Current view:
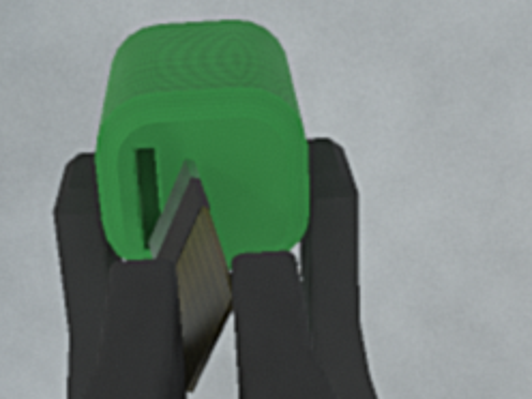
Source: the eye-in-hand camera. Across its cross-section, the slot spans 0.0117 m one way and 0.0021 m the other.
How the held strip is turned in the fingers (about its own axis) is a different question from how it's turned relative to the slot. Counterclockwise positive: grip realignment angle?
+26°
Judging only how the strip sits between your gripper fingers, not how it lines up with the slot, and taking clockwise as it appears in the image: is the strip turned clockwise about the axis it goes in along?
Yes
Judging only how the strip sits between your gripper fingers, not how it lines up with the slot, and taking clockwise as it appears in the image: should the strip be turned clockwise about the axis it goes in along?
No
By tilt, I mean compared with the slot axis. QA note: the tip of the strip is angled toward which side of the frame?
Left
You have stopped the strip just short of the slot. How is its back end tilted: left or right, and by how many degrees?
Right, 9°
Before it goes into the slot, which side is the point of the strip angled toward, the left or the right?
It's angled toward the left.
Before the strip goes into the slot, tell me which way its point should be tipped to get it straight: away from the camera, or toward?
Away
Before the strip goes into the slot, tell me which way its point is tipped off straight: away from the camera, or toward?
Toward
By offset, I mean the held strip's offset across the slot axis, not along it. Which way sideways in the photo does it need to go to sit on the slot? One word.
left
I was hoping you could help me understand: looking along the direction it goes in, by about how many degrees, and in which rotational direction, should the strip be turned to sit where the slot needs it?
25° counterclockwise
